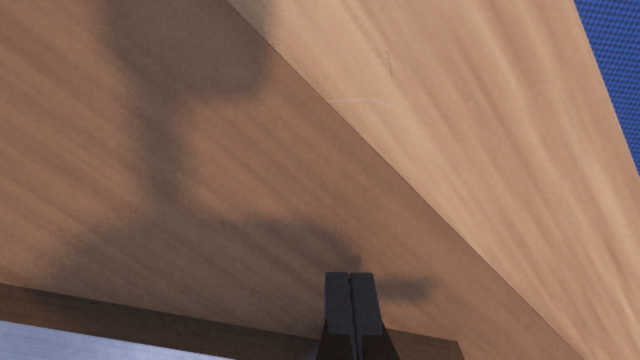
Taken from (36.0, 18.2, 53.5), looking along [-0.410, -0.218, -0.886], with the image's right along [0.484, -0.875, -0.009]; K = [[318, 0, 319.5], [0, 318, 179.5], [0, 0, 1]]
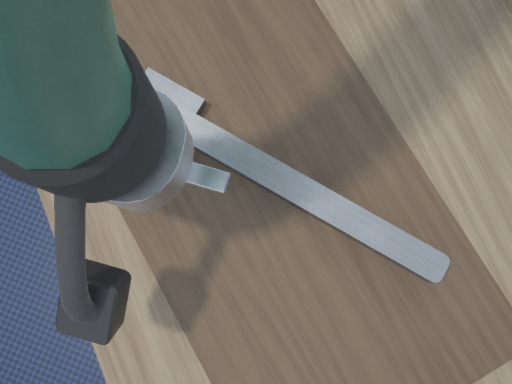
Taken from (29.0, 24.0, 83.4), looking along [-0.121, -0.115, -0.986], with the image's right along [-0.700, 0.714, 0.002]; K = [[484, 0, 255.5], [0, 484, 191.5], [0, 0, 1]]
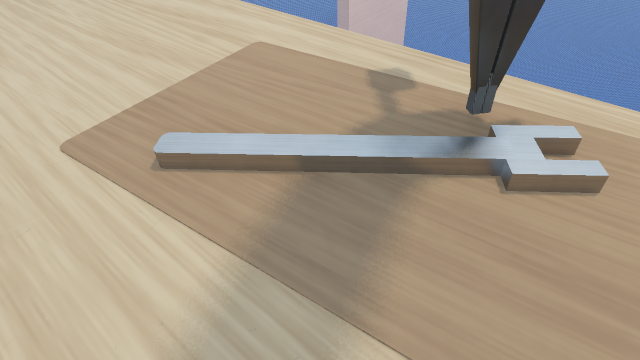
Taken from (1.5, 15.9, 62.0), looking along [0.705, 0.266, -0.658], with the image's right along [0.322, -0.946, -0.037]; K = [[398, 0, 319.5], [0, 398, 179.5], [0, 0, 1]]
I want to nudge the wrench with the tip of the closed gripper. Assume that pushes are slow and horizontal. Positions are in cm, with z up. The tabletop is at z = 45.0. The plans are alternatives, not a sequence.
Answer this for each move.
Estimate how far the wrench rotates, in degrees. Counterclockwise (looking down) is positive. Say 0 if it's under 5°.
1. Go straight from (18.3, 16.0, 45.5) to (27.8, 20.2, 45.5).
26
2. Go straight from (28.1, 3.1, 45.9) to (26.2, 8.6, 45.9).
0
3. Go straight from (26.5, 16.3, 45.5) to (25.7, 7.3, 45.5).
-10
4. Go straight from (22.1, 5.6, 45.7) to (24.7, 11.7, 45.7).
12
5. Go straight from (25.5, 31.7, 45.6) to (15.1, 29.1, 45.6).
20
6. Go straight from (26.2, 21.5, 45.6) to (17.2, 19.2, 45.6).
27
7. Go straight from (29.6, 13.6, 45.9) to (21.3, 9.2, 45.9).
-25
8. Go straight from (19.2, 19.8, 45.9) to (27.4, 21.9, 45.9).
-28
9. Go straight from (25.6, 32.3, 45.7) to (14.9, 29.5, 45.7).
20
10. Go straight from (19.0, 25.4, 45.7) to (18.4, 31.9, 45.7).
0
